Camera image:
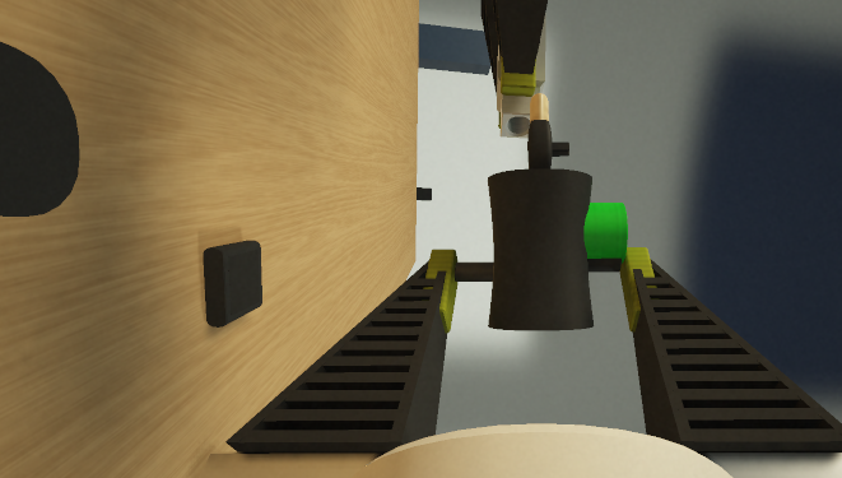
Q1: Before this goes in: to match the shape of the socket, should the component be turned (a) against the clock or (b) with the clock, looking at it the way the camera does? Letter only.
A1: b
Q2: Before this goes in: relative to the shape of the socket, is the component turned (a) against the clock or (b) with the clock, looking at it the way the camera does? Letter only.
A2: a
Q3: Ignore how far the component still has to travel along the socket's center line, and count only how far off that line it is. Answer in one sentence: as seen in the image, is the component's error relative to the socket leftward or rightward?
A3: Its error is rightward.
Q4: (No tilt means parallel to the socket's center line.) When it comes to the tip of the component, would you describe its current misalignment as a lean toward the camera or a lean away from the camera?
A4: Toward
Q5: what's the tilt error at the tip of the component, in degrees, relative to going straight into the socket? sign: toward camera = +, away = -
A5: +3.3°
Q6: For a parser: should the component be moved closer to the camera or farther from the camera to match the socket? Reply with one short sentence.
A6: It should be moved farther from the camera.
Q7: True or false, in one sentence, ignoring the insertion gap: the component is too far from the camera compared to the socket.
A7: False, it is not too far from the camera.
